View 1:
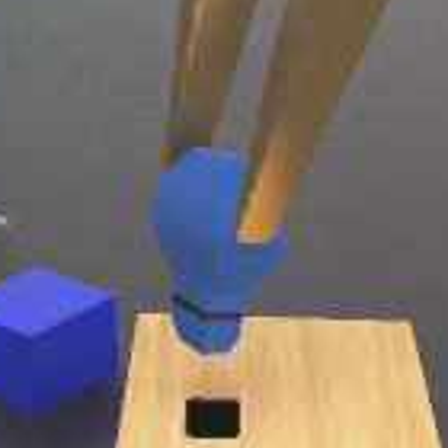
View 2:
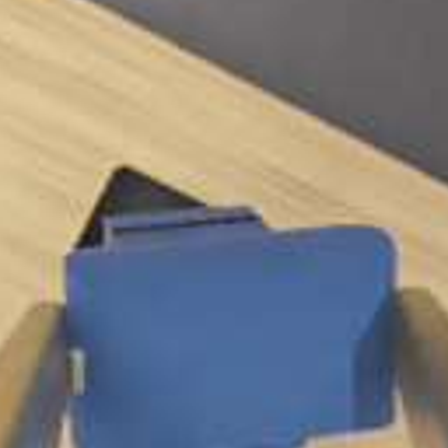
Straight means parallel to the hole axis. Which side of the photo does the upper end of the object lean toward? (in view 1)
The right.

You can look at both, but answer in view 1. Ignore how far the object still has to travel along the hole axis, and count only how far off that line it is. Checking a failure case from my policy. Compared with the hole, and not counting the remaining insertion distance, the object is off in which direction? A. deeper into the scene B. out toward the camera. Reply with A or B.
B

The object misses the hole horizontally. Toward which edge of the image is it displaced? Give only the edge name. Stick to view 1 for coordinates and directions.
left

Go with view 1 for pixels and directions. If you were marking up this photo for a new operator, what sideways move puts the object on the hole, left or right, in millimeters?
Right, 2.0 mm

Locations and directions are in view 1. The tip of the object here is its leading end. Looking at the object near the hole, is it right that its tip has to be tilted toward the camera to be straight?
No
